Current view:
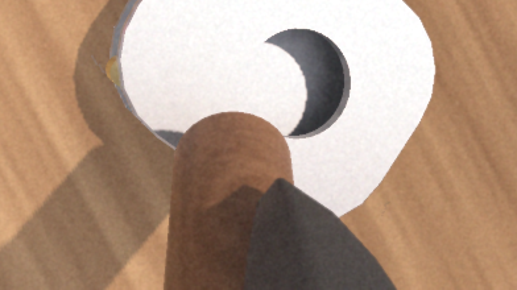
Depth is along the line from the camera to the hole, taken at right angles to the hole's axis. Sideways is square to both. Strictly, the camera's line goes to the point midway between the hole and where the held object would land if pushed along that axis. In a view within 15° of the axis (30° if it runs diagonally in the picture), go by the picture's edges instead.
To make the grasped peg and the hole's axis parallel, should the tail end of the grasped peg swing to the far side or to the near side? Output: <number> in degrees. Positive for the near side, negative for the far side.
0
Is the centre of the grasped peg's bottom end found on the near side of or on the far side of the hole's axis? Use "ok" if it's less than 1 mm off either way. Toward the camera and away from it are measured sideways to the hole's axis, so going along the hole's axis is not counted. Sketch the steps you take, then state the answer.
Tip at (232,155), hole at (298,83)
Gap along the axis ≈ 11.6 mm
Pushed straight in, it lands at (216,144)
Its miss has a component of 50.1 px to the near side
Scale that way ≈ 5.84 px/mm
Offset = 50.1 / 5.84 = 8.6 mm
Answer: near side
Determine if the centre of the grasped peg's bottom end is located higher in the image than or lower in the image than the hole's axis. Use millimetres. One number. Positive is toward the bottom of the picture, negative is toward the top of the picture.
14.7
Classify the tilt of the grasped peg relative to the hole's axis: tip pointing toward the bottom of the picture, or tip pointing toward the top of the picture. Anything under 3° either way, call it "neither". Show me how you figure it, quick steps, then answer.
Tip at (232,155)
20 mm back along its center line: (233,239)
If it were straight, that would be at (266,179)
The difference has a component of 69.7 px toward the bottom of the picture
At about 7.73 px/mm, that's 69.7 / 7.73 = 9.0 mm
Its tail end leans asin(9.0 / 20) = 27° that way, so its tip points toward the top of the picture
Answer: up
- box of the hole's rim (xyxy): [245, 28, 350, 138]
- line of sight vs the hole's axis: 17°
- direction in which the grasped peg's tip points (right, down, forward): [-0.02, -0.35, 0.94]
